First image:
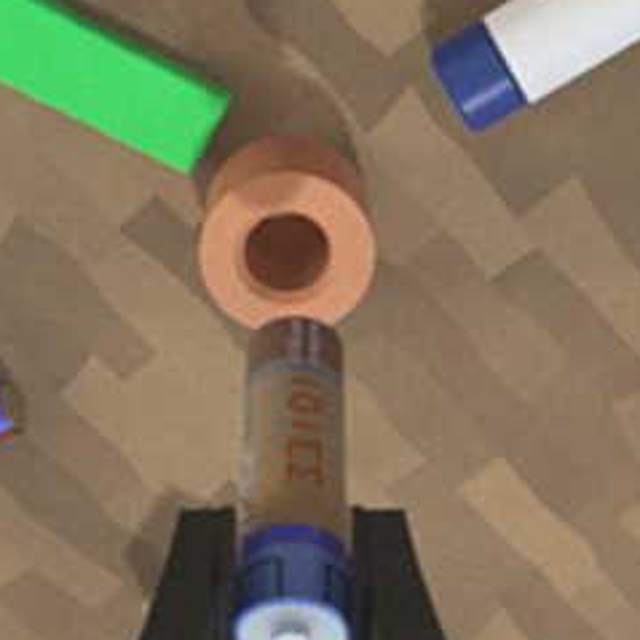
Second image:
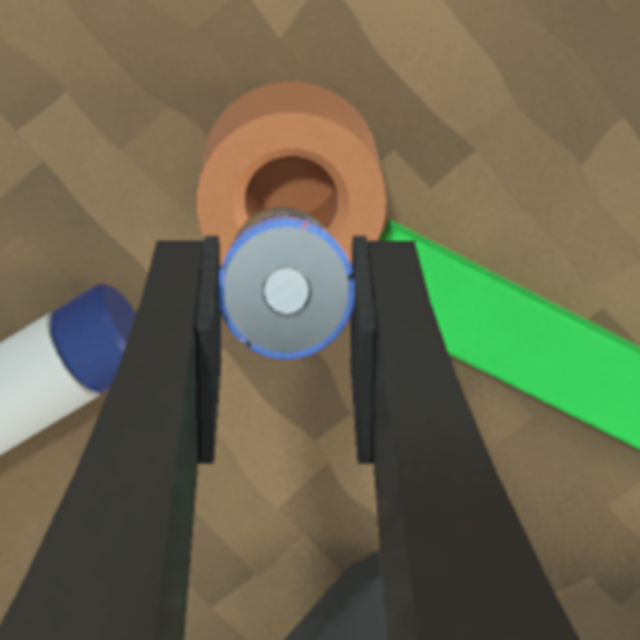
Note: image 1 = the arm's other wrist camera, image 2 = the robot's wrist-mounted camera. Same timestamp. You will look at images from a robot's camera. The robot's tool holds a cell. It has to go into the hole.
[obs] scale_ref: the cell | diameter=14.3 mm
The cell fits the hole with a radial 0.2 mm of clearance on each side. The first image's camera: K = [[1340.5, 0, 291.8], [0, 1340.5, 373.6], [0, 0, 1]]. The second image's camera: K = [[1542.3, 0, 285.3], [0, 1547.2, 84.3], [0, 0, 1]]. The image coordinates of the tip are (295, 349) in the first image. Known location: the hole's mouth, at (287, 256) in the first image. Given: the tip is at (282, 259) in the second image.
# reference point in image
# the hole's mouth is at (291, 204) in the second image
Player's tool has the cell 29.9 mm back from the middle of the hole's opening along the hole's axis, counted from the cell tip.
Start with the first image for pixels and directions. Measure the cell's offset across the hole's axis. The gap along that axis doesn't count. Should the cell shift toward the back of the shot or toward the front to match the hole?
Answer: Toward the front

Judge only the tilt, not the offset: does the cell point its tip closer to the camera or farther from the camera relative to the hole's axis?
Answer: Closer

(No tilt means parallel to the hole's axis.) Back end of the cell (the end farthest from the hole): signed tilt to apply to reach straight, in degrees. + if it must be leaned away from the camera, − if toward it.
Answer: -17°
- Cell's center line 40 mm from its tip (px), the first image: (292, 568)
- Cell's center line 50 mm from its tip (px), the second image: (286, 289)
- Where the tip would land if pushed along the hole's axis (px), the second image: (282, 190)
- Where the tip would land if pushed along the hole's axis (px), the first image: (295, 268)

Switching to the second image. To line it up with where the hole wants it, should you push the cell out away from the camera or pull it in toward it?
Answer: Push out

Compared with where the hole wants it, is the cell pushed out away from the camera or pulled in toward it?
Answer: Pulled in
